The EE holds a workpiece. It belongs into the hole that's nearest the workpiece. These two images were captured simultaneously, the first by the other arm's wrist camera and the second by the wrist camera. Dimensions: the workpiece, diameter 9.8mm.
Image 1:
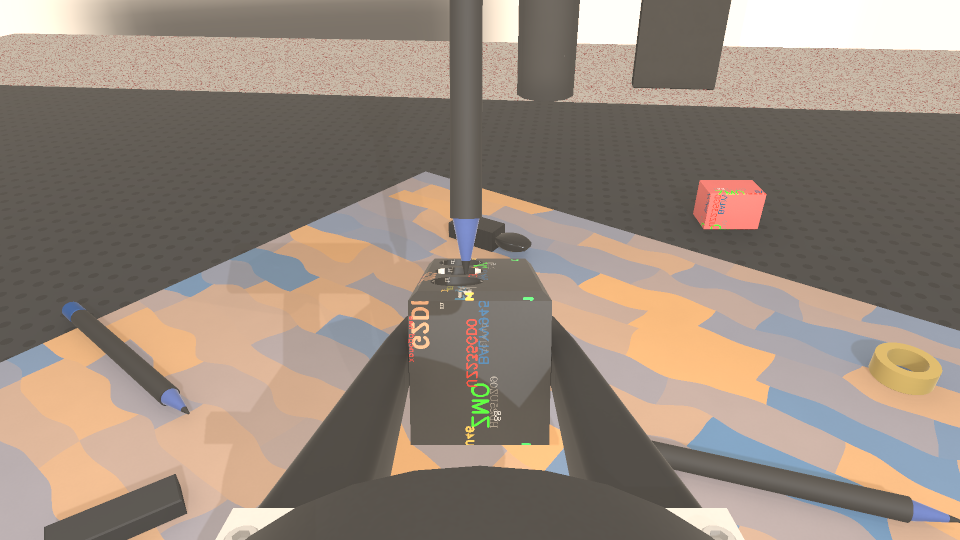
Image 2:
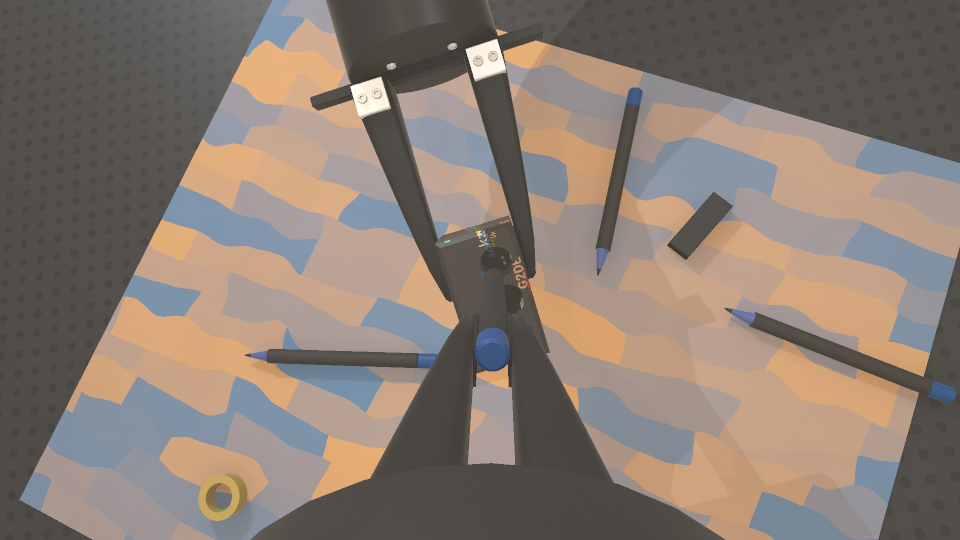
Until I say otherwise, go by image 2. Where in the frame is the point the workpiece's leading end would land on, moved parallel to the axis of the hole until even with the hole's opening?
(493, 271)
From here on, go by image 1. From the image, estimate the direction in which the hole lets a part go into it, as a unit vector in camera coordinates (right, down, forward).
[0.00, 0.99, 0.16]
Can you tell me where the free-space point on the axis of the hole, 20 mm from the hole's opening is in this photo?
(456, 216)
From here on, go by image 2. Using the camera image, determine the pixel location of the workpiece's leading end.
(493, 272)
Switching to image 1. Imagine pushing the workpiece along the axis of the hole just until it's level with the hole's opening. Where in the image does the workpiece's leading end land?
(465, 279)
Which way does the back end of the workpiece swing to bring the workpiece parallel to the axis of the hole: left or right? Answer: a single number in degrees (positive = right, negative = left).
-0.3
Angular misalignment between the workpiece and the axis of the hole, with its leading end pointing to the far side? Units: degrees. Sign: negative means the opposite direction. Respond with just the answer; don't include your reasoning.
-0.7
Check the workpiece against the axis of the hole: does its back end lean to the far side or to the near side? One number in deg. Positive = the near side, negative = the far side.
-0.7
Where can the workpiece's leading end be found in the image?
(465, 274)
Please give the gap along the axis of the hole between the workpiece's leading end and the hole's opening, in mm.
1.5 mm
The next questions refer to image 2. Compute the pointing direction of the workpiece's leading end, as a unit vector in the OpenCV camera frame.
[0.02, -0.17, 0.99]
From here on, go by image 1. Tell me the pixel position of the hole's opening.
(456, 281)
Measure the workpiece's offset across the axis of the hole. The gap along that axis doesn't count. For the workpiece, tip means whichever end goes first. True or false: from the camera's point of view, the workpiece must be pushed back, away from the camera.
False
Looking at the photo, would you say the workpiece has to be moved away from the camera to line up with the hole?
No
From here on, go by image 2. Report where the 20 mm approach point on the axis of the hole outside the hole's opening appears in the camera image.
(496, 269)
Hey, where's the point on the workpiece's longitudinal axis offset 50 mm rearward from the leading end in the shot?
(493, 292)
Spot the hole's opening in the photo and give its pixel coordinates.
(496, 263)
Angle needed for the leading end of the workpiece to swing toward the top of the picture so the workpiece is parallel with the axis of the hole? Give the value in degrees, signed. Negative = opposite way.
-0.8
